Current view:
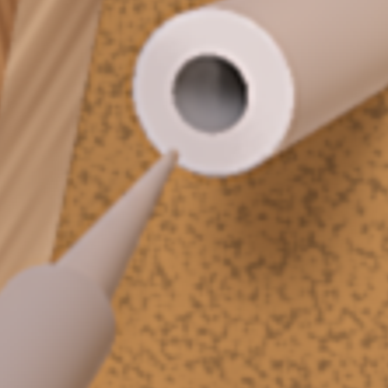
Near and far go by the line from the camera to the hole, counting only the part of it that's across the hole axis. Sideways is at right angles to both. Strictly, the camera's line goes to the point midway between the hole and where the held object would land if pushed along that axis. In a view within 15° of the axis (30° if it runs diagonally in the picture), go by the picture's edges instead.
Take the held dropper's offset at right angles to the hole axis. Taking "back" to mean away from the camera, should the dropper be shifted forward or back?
back

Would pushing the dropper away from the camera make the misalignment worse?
No

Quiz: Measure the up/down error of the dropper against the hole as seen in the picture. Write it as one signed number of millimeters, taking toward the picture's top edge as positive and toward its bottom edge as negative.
-4.0 mm

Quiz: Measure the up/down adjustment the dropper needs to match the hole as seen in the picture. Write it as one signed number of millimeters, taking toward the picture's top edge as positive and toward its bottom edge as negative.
+4.0 mm

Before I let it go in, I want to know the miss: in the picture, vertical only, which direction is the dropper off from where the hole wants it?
Down

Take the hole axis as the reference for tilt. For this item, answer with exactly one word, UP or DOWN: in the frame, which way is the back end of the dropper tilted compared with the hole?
DOWN

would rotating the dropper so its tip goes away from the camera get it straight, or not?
no

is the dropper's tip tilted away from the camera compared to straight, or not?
yes
